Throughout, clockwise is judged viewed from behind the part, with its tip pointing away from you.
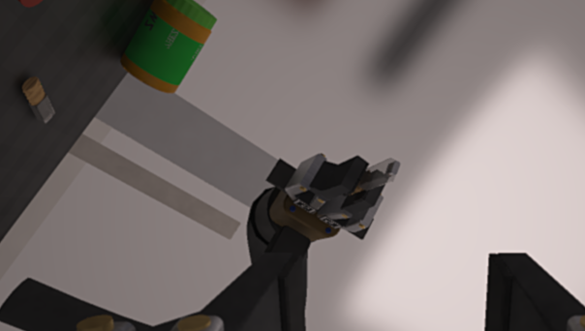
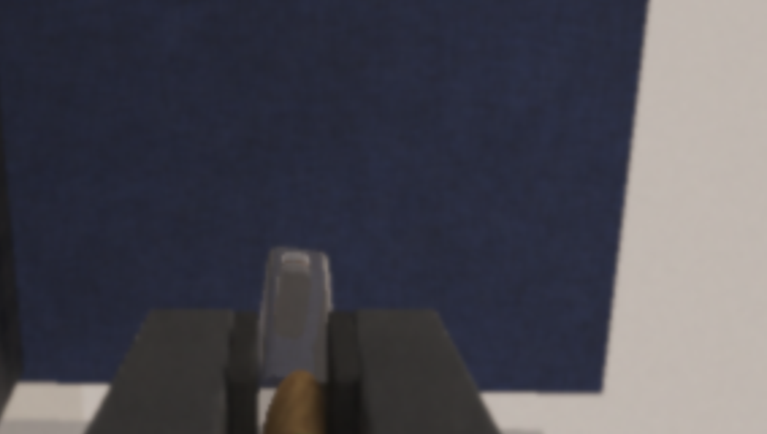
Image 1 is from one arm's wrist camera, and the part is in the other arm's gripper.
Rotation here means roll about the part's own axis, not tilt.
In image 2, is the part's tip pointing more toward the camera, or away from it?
Away

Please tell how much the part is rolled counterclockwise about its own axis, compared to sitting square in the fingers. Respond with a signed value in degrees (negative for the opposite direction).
-7.8
